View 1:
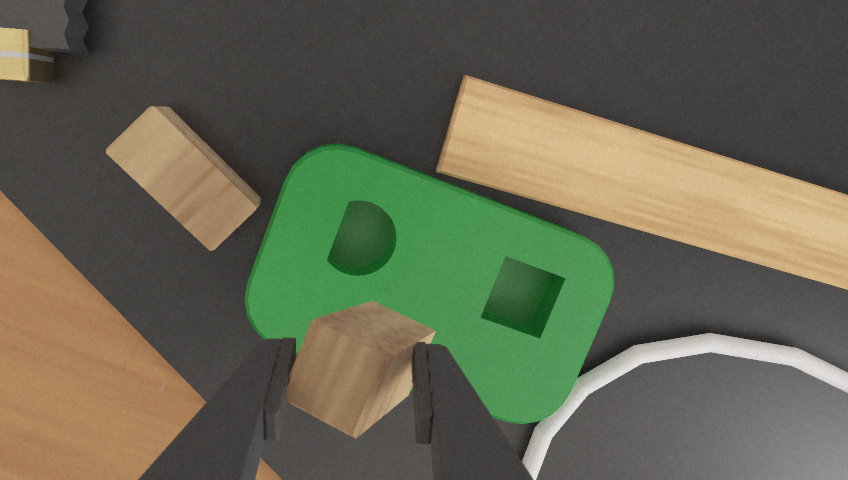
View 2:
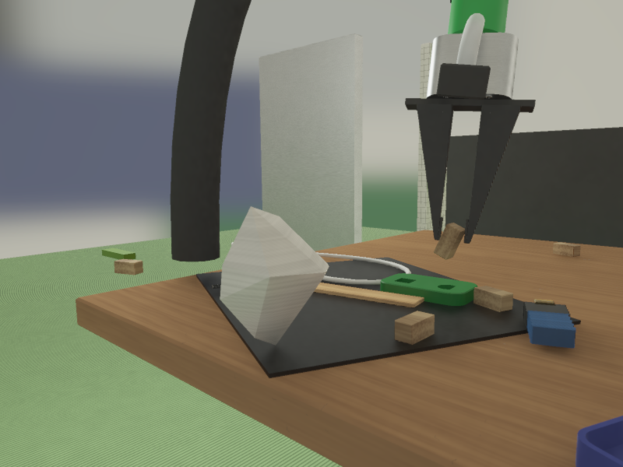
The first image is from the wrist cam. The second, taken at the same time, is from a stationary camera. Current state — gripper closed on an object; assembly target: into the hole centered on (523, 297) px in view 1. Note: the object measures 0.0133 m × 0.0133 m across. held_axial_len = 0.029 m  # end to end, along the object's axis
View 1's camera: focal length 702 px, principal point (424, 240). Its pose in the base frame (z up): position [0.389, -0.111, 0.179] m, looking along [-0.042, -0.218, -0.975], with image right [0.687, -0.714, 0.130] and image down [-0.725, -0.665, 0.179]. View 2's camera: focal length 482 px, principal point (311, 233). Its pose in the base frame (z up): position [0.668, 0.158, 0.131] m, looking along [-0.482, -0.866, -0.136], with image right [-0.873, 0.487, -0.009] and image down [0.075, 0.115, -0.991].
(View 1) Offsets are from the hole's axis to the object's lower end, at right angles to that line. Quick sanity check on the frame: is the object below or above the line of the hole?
Below
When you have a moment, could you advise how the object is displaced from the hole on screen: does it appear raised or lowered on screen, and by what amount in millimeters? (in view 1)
Lowered, 2 mm
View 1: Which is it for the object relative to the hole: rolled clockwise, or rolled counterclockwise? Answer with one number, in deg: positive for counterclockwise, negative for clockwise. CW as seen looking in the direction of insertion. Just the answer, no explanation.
-1
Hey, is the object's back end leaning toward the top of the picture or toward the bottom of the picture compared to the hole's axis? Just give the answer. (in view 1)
up
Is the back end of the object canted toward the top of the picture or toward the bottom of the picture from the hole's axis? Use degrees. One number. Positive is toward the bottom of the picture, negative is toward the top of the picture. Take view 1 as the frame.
-9
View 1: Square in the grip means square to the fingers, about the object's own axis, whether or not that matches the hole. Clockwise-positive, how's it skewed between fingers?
+21°
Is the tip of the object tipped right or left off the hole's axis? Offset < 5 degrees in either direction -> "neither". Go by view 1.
right
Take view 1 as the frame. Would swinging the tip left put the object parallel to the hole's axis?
yes
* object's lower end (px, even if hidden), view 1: (391, 347)
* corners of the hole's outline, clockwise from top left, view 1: (505, 255), (565, 278), (540, 338), (480, 317)
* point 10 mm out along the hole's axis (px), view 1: (535, 310)
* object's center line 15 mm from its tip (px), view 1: (364, 362)
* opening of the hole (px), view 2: (405, 280)
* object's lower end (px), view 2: (442, 255)
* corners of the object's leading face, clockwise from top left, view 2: (434, 252), (440, 250), (451, 257), (445, 259)
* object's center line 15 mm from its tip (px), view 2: (450, 240)
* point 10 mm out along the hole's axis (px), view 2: (405, 269)
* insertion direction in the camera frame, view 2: [0.01, 0.99, 0.14]
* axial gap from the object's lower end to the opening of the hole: 24 mm
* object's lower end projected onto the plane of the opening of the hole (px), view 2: (442, 282)
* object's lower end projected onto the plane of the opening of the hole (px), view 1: (382, 311)
